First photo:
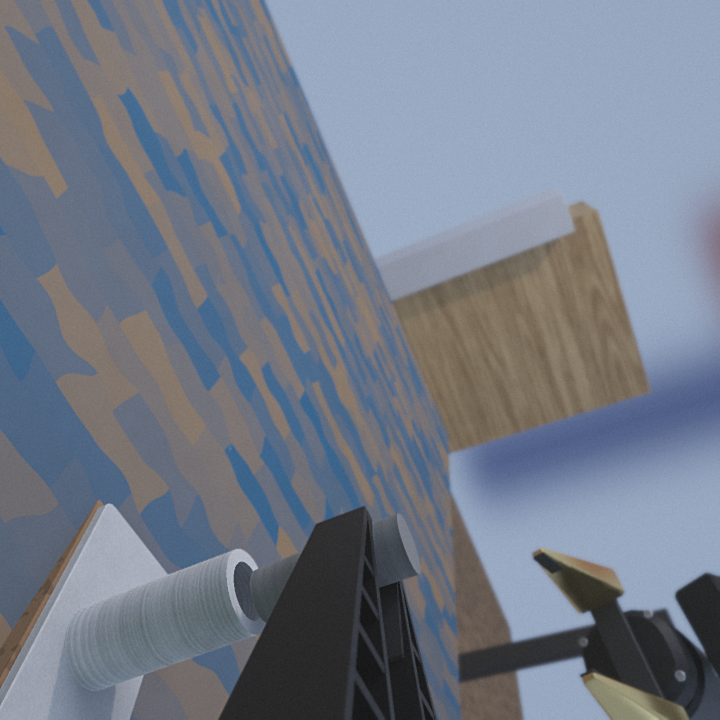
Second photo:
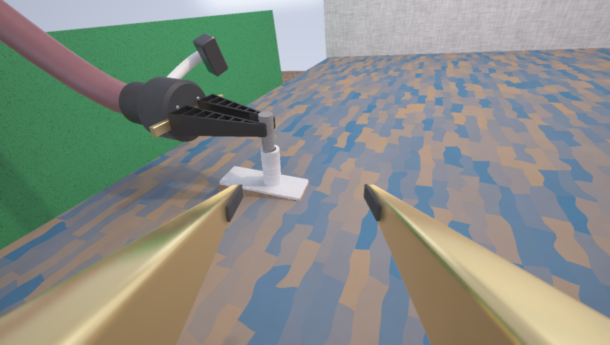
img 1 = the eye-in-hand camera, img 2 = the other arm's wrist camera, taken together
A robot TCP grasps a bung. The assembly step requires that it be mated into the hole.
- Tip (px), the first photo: (262, 595)
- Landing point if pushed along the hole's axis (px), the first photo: (254, 598)
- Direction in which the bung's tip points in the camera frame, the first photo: [-0.91, 0.38, 0.15]
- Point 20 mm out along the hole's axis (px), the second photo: (268, 133)
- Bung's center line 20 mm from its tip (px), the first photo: (331, 571)
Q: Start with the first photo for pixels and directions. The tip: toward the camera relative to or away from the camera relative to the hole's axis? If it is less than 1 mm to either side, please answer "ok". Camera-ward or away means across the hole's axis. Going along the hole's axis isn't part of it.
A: Away
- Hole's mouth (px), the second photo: (269, 148)
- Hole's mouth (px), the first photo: (248, 590)
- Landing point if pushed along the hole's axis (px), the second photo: (268, 150)
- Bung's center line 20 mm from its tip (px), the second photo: (267, 132)
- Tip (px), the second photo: (268, 148)
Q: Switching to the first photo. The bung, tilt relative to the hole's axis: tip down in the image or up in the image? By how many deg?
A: 0 deg
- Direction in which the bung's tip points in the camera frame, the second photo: [-0.01, 0.82, 0.57]
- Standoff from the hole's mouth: 0.0024 m
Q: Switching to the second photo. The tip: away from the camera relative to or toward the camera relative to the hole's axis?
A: Toward
